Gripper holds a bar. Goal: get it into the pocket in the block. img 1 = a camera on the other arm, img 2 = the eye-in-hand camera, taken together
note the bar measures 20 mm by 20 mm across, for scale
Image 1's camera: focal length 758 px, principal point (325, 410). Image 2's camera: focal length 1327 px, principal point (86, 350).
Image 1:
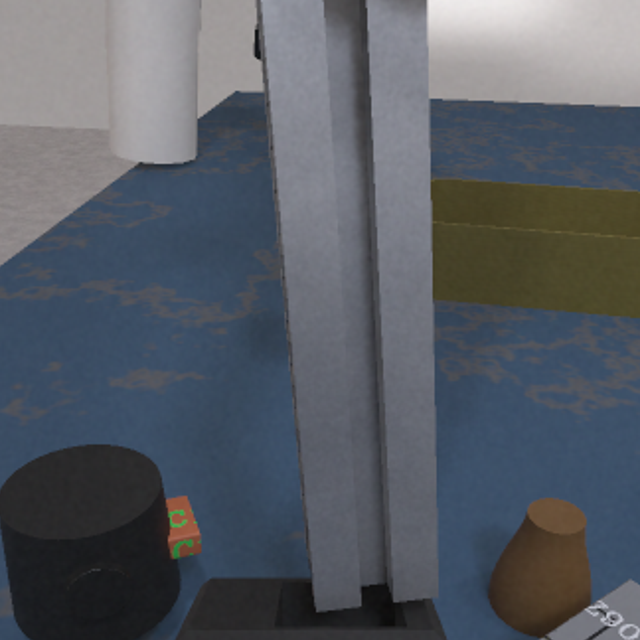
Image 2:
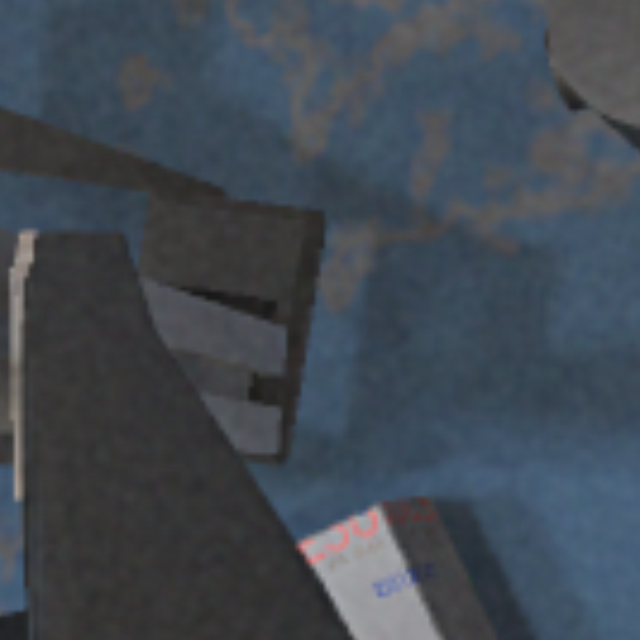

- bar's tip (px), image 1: (368, 570)
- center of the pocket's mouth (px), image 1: (339, 602)
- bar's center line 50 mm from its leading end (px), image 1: (351, 284)
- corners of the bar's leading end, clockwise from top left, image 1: (306, 546), (412, 534), (438, 597), (316, 612)
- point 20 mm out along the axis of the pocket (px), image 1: (339, 486)
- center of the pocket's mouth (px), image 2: (205, 352)
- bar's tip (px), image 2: (223, 387)
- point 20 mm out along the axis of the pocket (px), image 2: (188, 354)
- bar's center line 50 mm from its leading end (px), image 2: (83, 359)
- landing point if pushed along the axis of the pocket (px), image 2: (226, 386)
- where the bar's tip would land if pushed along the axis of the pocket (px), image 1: (367, 594)

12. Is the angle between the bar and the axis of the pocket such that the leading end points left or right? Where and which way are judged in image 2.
right

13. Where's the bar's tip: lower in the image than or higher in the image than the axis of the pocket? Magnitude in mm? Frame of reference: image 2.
lower, 6 mm

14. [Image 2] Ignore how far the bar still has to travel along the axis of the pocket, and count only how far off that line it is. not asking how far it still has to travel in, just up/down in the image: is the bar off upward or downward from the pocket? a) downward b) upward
a

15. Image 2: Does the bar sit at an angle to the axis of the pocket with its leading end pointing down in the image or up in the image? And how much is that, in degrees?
down, 6°
